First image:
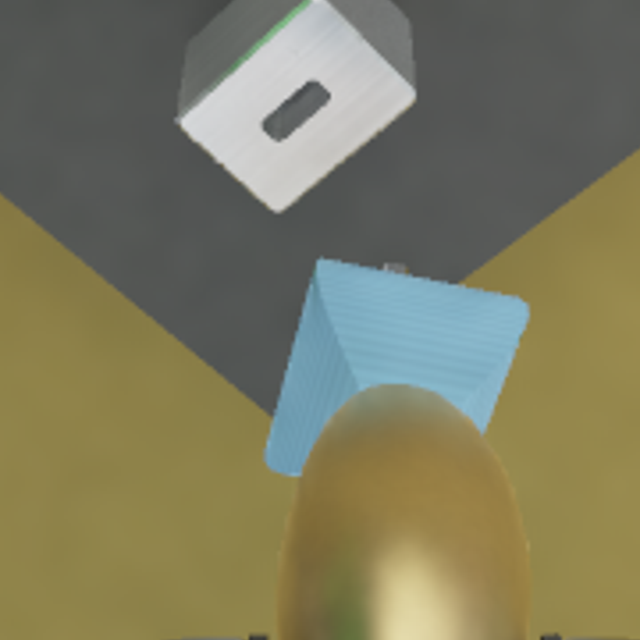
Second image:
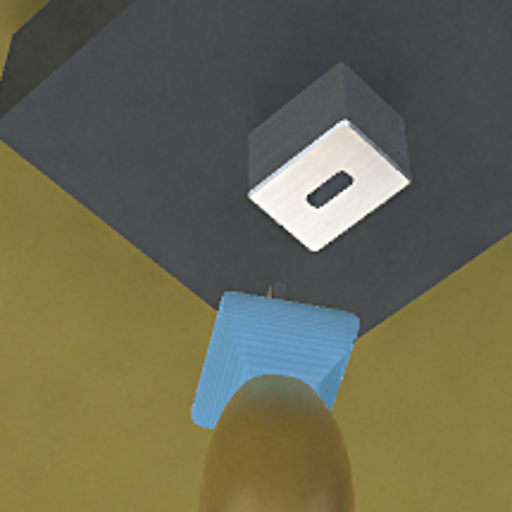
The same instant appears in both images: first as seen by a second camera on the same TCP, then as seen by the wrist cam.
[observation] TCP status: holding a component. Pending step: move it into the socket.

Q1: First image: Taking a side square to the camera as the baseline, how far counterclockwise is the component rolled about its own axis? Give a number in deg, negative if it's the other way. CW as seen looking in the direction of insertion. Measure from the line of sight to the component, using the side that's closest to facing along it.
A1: -17
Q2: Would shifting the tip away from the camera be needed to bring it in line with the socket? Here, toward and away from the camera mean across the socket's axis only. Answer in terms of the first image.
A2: no
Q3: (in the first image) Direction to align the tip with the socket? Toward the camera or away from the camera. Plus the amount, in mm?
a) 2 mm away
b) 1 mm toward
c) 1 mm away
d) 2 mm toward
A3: d
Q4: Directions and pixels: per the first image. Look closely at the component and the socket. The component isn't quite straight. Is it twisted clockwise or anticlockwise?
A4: anticlockwise
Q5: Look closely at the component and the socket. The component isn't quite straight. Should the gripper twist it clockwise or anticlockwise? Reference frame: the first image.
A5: clockwise
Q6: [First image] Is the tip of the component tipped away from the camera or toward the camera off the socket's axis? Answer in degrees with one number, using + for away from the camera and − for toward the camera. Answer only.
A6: 0
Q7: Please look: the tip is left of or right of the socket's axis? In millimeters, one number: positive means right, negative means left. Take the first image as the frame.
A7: +7
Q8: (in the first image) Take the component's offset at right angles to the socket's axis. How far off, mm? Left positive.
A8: -7 mm
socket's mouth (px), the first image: (295, 111)
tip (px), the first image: (387, 294)
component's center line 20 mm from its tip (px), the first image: (395, 466)
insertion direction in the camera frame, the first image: [0.00, -0.68, 0.74]
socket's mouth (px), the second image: (329, 189)
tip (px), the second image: (273, 302)
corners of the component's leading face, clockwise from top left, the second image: (271, 281), (287, 284), (275, 323), (259, 320)
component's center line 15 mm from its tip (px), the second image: (273, 393)
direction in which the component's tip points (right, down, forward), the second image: [-0.01, -0.59, 0.81]
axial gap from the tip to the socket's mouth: 25 mm
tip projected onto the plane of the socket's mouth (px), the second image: (272, 177)
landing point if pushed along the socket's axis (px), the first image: (379, 132)
